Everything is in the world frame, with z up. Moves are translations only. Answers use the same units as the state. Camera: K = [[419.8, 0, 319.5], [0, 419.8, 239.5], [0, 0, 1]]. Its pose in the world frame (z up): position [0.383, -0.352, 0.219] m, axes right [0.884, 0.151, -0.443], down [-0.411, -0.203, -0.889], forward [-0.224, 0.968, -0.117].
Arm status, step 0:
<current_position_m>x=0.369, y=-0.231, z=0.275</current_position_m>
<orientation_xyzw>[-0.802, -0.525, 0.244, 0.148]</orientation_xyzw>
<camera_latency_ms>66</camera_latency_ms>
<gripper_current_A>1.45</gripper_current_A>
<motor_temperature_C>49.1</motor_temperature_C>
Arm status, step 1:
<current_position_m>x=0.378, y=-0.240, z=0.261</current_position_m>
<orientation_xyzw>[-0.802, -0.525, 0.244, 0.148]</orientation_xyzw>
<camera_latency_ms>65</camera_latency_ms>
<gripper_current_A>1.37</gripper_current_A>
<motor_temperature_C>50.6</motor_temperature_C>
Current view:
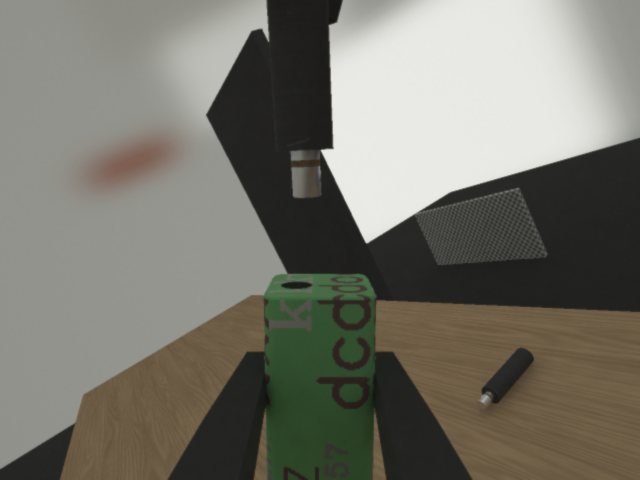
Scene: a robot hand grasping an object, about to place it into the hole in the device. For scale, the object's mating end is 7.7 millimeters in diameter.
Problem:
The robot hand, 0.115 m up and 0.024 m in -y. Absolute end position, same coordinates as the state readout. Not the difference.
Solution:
x=0.378, y=-0.264, z=0.376
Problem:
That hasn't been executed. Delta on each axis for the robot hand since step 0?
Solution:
x=0.009, y=-0.009, z=-0.014
